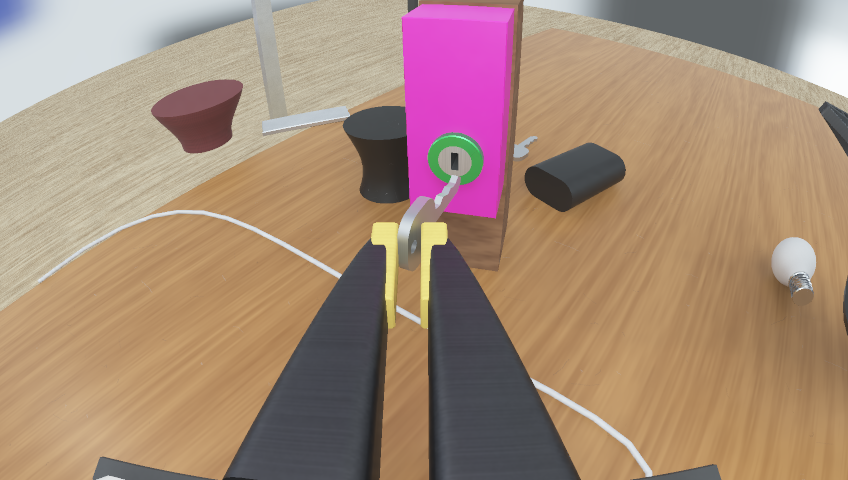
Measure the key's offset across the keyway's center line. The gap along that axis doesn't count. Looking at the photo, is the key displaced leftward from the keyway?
No

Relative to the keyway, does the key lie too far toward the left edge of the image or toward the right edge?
It lies too far toward the right edge.

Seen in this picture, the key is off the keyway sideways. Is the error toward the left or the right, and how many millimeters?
Toward the right, 3.3 mm

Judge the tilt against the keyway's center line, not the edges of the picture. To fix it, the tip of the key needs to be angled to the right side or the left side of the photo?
It needs to be angled to the left side.

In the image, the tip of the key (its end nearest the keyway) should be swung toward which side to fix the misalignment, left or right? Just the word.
left

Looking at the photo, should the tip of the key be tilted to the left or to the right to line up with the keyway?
To the left.

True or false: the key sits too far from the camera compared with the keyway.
False

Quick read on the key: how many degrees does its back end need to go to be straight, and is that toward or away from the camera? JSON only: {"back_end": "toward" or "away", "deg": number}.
{"back_end": "toward", "deg": 3}

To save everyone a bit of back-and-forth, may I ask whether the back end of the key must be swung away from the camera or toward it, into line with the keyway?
Toward
